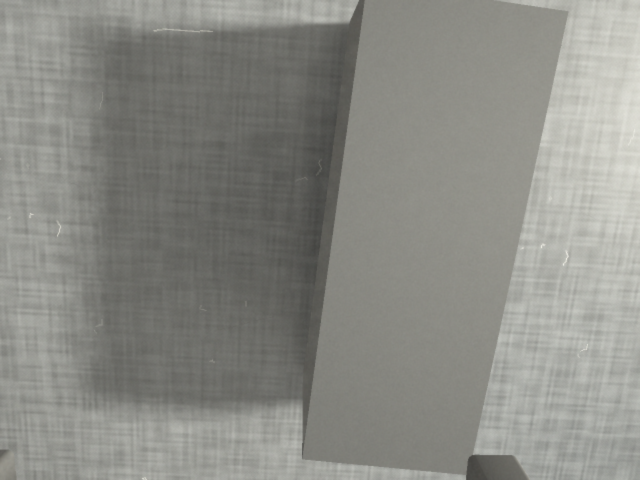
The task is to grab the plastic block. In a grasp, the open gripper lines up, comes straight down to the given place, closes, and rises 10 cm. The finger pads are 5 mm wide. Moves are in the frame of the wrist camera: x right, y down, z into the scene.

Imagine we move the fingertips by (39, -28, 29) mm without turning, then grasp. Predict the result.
The fingers miss it, and close on air.
